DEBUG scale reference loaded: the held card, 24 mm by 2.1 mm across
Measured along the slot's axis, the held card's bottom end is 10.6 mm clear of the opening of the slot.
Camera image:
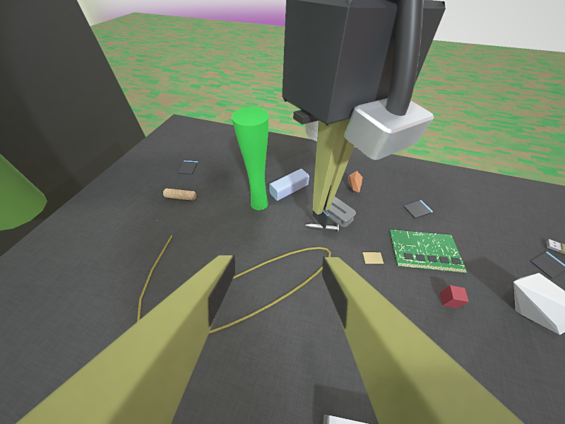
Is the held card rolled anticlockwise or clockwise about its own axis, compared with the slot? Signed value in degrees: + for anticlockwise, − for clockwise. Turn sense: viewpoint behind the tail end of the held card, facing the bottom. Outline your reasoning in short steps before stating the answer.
Across its bottom, its midline runs from (313, 215) to (325, 228)
Matched to the slot, that would run from (311, 216) to (326, 227)
So it's rolled about 9° clockwise
=> -9
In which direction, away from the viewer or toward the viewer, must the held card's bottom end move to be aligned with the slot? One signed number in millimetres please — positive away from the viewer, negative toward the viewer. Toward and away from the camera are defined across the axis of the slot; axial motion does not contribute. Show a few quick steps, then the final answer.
Bottom at (318, 221), slot at (337, 207)
Gap along the axis ≈ 10.6 mm
Pushed straight in, it lands at (317, 226)
Its miss has a component of 23.6 px toward the viewer
Scale that way ≈ 0.58 px/mm
Offset = 23.6 / 0.58 = 40.7 mm
=> 40.7
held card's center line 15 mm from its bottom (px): (320, 215)
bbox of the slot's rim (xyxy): [329, 201, 346, 213]
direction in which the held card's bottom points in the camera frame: [0.03, 0.55, 0.83]
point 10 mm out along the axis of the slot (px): (339, 202)
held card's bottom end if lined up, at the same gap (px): (339, 202)
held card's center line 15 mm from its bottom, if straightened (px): (320, 214)
